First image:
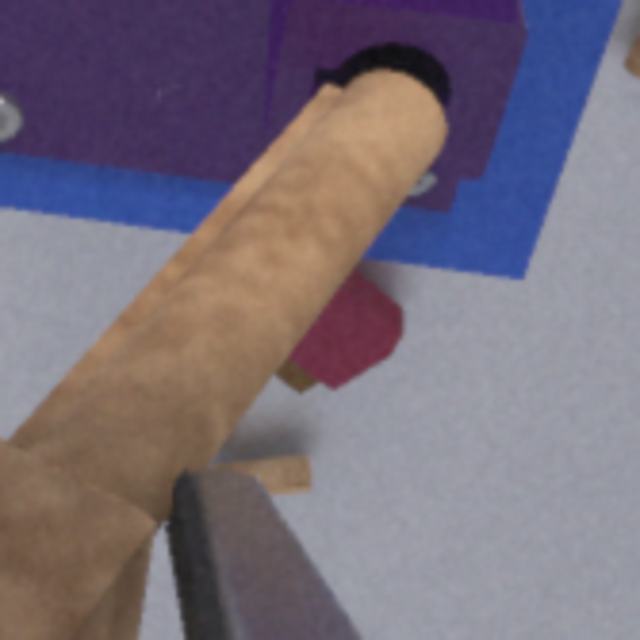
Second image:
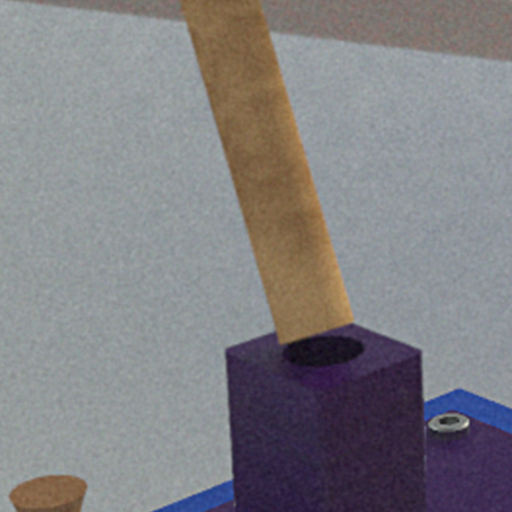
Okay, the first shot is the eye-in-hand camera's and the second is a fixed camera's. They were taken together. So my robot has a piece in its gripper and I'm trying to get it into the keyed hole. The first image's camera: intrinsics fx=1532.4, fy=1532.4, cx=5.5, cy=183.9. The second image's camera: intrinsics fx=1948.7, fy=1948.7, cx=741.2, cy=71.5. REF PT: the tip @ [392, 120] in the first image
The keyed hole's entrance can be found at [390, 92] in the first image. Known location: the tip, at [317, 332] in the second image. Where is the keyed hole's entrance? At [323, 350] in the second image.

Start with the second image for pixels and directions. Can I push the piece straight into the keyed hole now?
No. Swing the piece's tail end 13.3° right and 20.4° to the near side, pivoting on its tip. Shift the piece 0.5 mm right and 0.7 mm to the far side. Then guide it straight in.
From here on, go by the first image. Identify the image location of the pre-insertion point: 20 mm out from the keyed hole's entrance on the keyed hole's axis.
[400, 278]
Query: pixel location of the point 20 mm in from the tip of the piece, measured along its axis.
[270, 271]
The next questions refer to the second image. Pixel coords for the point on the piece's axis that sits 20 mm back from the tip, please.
[263, 148]
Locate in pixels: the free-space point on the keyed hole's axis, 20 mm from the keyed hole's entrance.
[314, 167]
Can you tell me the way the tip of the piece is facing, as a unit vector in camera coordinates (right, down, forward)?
[0.29, 0.96, -0.05]
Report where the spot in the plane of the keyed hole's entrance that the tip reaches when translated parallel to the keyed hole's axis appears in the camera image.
[318, 353]
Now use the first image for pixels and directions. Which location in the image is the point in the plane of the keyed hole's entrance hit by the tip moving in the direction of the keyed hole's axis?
[391, 101]
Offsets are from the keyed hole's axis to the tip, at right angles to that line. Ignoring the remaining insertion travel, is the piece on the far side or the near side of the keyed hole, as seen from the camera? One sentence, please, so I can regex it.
It is on the far side.
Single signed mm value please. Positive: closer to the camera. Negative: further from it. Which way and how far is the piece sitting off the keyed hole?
-0.9
